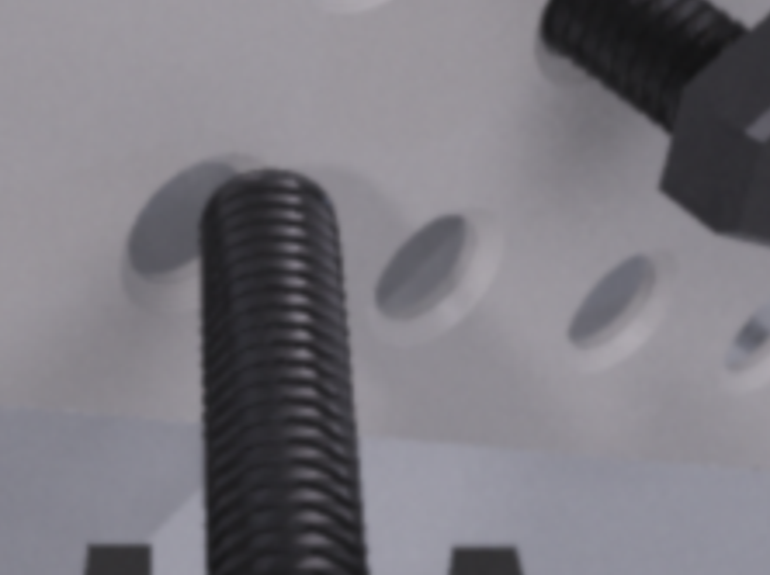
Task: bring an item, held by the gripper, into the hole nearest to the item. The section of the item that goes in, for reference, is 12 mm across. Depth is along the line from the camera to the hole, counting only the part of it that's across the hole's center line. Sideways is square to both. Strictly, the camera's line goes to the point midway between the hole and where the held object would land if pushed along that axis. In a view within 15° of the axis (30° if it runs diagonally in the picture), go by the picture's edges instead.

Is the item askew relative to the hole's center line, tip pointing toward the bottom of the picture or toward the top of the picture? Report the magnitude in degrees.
up, 26°
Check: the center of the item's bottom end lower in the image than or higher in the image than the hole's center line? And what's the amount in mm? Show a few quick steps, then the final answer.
Tip at (268, 220), hole at (201, 235)
Gap along the axis ≈ 6.3 mm
Pushed straight in, it lands at (226, 180)
Its miss has a component of 57.1 px toward the top of the picture
Scale that way ≈ 11.5 px/mm
Offset = 57.1 / 11.5 = 5.0 mm
Final answer: higher, 5.0 mm
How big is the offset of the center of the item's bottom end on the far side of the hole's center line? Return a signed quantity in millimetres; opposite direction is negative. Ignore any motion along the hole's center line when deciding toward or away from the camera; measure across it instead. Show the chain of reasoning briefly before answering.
Tip at (268, 220), hole at (201, 235)
Gap along the axis ≈ 6.3 mm
Pushed straight in, it lands at (226, 180)
Its miss has a component of 20.0 px nearer to the camera
Scale that way ≈ 7.35 px/mm
Offset = 20.0 / 7.35 = 2.7 mm
Final answer: -2.7
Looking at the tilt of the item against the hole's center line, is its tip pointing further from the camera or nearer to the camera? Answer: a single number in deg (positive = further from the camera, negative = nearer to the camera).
21
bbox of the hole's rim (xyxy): [139, 173, 261, 296]
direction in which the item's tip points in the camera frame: [-0.01, -0.69, 0.73]
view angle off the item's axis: 39°
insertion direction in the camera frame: [-0.55, -0.59, 0.60]
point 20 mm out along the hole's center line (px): (335, 368)
